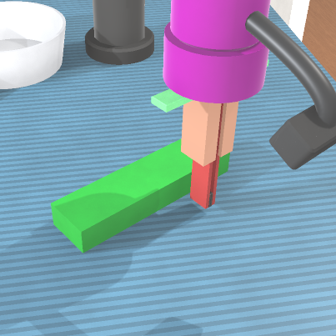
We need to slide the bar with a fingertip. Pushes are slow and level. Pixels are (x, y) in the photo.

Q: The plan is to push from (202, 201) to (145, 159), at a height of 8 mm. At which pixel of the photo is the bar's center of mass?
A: (145, 186)

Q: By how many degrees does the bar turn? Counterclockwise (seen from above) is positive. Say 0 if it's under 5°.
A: 40
